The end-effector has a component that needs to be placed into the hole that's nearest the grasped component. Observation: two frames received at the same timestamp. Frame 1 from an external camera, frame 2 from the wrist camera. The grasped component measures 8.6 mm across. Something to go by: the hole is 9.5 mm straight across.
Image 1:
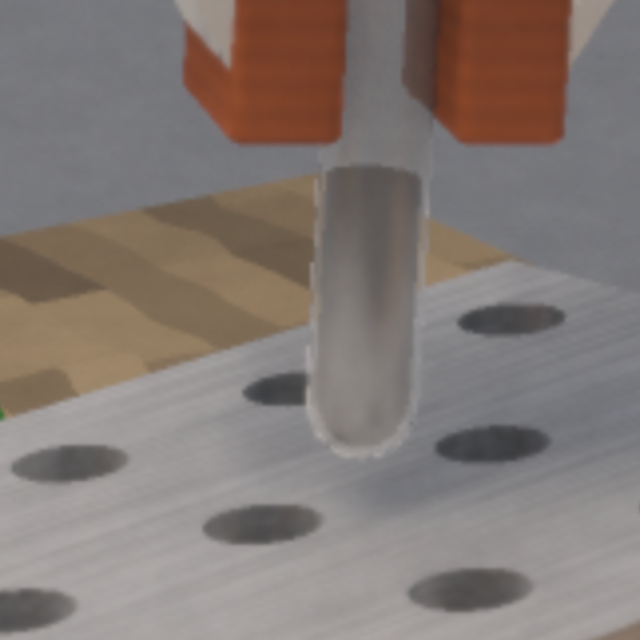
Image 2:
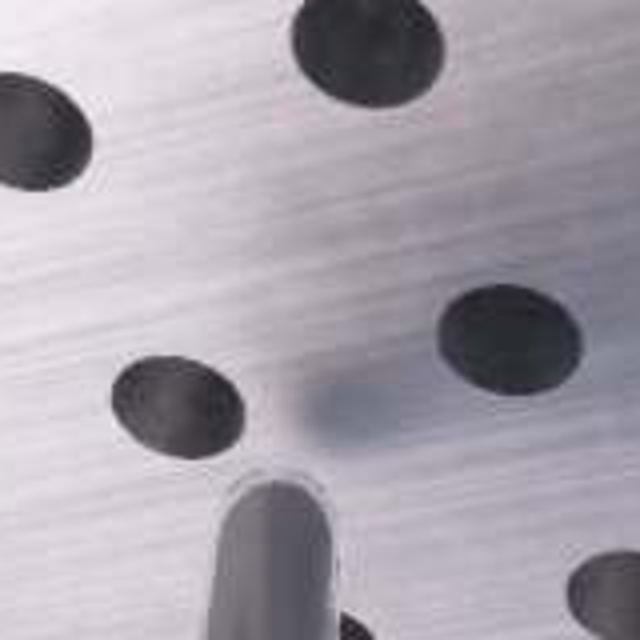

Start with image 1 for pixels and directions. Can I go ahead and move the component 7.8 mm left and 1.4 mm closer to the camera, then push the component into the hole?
No. Tilt the component's tail end 7° left, pivoting on its tip. Then make that move, and guide it straight in.
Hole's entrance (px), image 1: (263, 524)
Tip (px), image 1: (359, 455)
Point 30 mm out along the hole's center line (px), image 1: (231, 152)
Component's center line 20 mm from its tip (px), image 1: (372, 207)
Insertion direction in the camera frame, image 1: [0.02, 0.94, 0.33]
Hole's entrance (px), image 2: (178, 408)
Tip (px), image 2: (280, 484)
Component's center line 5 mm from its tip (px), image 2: (274, 549)
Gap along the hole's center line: 4.6 mm
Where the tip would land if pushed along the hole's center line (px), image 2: (293, 430)
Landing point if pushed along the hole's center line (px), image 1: (364, 510)
